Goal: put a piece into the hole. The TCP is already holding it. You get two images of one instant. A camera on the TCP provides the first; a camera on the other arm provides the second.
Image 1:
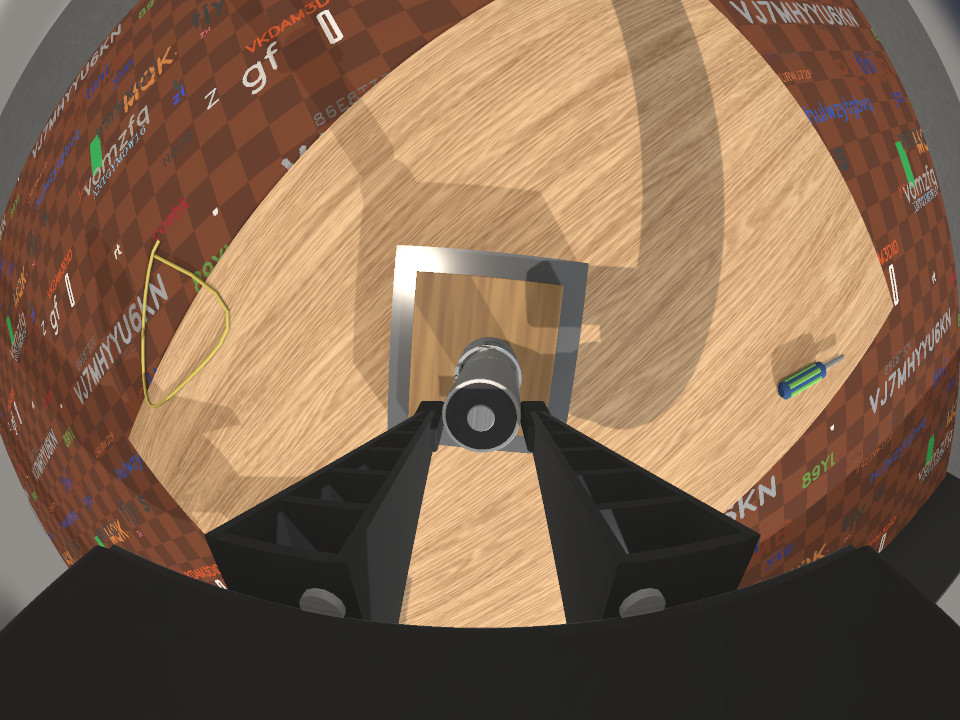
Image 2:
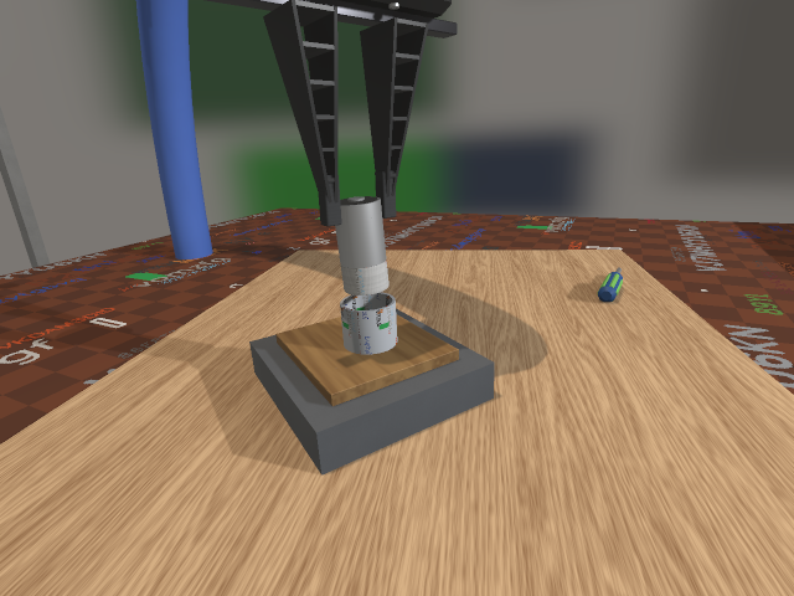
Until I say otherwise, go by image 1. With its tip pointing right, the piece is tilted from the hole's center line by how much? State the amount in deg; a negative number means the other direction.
3

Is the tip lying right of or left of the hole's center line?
right

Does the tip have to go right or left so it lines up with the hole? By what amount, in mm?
1.3 mm left

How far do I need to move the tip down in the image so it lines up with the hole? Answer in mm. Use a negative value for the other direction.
2.1

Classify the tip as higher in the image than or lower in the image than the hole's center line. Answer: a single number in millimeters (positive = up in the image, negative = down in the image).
2.1
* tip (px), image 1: [490, 378]
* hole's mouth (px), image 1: [487, 378]
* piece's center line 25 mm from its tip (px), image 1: [486, 394]
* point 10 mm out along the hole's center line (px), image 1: [487, 384]
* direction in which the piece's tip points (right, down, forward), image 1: [0.08, -0.22, 0.97]
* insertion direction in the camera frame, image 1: [0.03, -0.21, 0.98]
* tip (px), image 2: [366, 287]
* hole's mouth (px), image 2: [367, 301]
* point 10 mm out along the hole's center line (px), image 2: [366, 284]
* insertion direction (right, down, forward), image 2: [0.05, 0.94, 0.33]
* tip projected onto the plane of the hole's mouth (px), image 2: [367, 299]
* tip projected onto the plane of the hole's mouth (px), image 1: [490, 374]

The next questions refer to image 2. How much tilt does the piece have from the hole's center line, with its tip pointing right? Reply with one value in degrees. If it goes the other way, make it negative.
2

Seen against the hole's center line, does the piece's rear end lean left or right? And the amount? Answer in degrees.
2° left
